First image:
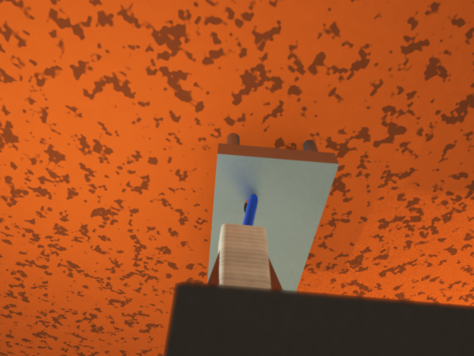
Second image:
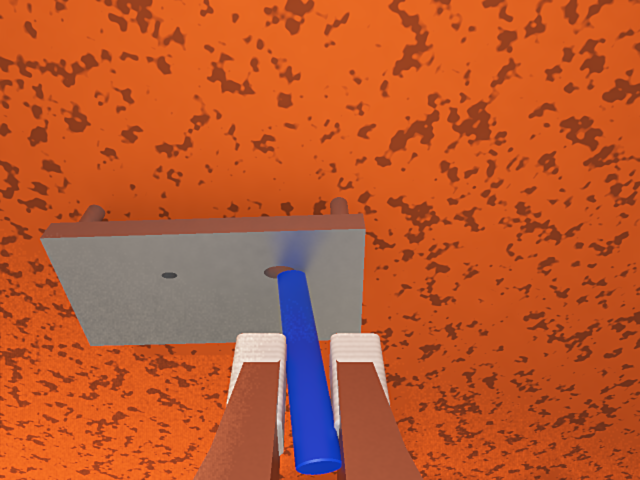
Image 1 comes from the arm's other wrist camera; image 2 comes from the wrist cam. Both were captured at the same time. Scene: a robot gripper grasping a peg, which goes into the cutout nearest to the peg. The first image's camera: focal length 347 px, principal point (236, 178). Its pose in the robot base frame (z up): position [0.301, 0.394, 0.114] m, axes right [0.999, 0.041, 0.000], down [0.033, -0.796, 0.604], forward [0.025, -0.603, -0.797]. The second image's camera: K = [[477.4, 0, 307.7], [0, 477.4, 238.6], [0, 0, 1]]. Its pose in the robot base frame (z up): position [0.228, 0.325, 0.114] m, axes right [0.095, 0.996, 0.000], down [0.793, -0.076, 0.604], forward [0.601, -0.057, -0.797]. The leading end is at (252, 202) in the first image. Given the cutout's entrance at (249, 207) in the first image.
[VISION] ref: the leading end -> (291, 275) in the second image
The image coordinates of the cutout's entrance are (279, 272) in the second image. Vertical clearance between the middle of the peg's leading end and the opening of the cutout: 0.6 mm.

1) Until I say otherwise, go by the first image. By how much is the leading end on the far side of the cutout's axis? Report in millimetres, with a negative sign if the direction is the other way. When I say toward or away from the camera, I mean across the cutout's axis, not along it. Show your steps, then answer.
The first image: leading end at (252, 202), cutout at (249, 207)
The second image: leading end at (291, 275), cutout at (279, 272)
Let g be the gap along the axis, d the offset away from the first image's camera, and s the offset to the right in the first image
s ≈ 1.1 mm
In the first image it looks -1.7 mm out along the axis: 0.67 g + 0.74 d = -1.7
In the second image it looks 3.0 mm across the axis (right is positive): -0.96 d + 0.28 s = 3.0
Solving: g = 0.6 mm, d = -2.8 mm
=> -2.8

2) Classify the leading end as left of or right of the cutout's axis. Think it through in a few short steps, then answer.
Leading end at (252, 202), cutout at (249, 207)
Gap along the axis ≈ 0.6 mm
Pushed straight in, it lands at (252, 201)
Its miss has a component of 3.1 px right
Scale that way ≈ 2.76 px/mm
Offset = 3.1 / 2.76 = 1.1 mm
=> right

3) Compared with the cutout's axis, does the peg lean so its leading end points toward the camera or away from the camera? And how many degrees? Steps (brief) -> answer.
Leading end at (252, 202)
10 mm back along its center line: (249, 218)
If it were straight, that would be at (253, 221)
The difference has a component of 3.0 px toward the camera
At about 2.17 px/mm, that's 3.0 / 2.17 = 1.4 mm
Its back end leans asin(1.4 / 10) = 8° that way, so its leading end points away from the camera
=> away, 8°

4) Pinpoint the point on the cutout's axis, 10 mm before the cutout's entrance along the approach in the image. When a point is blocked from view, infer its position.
(250, 226)

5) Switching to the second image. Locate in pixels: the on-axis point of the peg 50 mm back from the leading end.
(313, 429)

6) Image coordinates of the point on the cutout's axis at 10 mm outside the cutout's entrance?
(277, 299)

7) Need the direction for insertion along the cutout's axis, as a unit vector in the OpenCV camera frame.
[0.00, -0.60, 0.80]

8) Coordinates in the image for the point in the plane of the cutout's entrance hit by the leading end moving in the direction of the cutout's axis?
(291, 273)
